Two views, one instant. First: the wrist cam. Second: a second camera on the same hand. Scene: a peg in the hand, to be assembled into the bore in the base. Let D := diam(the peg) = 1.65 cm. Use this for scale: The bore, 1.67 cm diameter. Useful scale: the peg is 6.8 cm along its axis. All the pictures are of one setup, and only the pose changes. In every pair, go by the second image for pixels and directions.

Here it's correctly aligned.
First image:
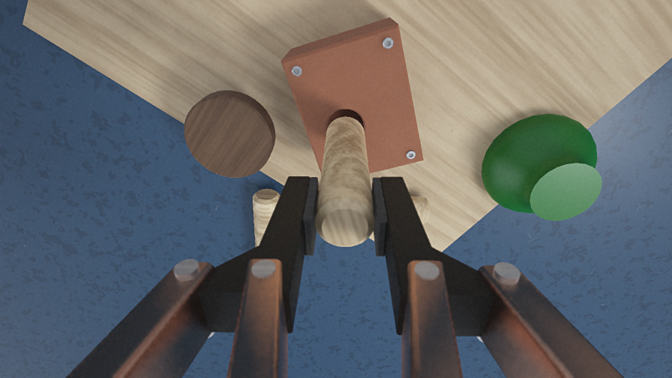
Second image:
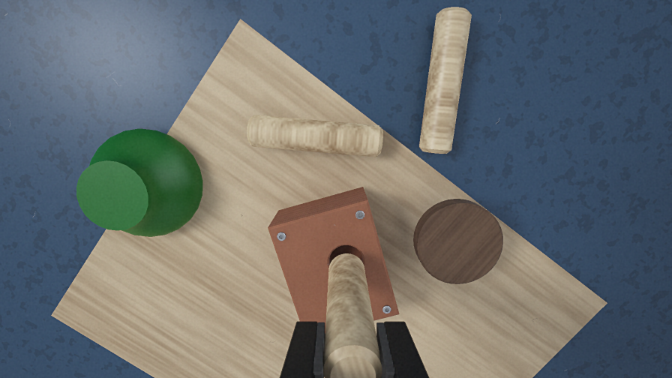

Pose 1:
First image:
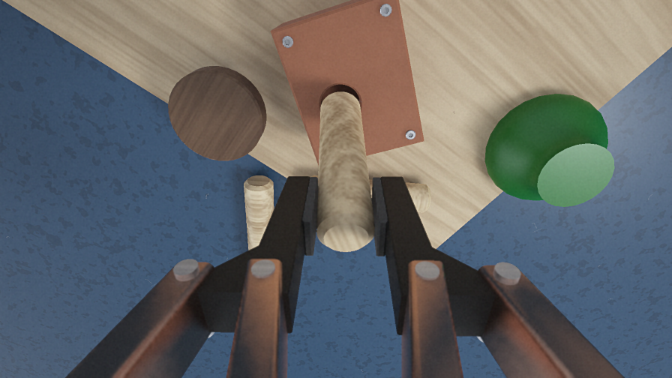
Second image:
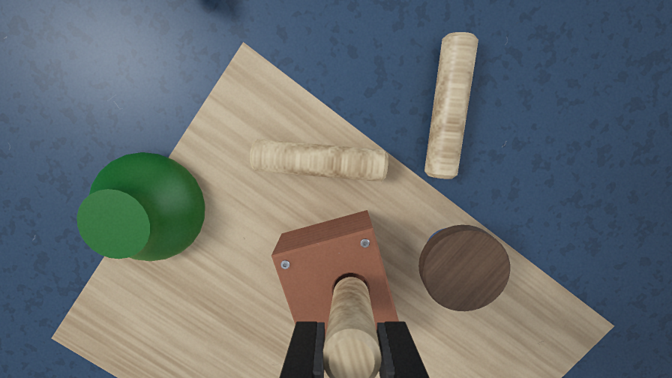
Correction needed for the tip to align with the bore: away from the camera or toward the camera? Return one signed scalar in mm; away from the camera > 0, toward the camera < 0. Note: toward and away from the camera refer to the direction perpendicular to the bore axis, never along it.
0
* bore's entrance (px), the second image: [350, 289]
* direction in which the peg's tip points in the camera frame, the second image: [0.04, 0.03, 1.00]
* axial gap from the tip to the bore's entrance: 4 mm

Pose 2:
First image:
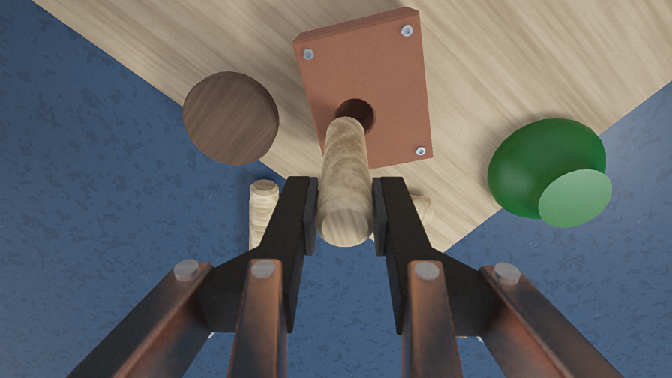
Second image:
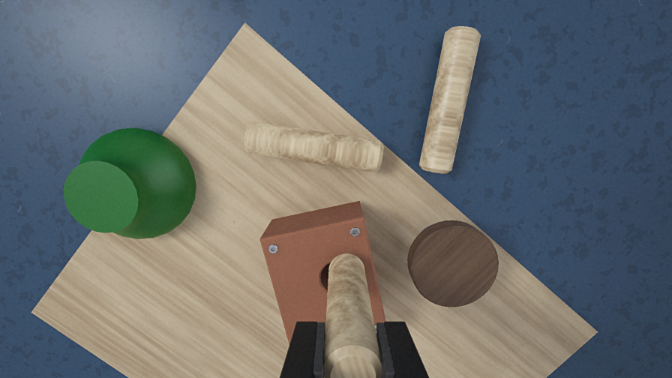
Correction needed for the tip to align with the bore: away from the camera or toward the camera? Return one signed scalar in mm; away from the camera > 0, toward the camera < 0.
6
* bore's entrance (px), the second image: [337, 278]
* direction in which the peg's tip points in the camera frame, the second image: [0.00, -0.21, 0.98]
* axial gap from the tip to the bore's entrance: 2 mm
